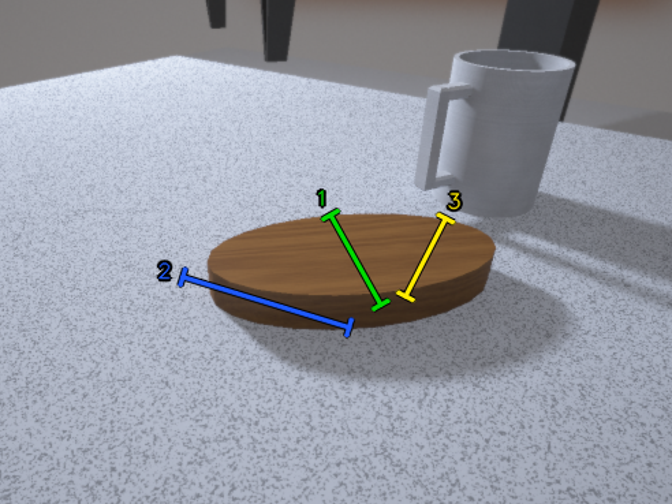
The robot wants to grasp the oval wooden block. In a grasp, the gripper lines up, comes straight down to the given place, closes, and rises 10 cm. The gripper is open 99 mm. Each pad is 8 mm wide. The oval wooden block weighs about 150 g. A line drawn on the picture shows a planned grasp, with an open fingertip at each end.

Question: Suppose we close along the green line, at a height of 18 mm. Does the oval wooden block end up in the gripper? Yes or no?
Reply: Yes
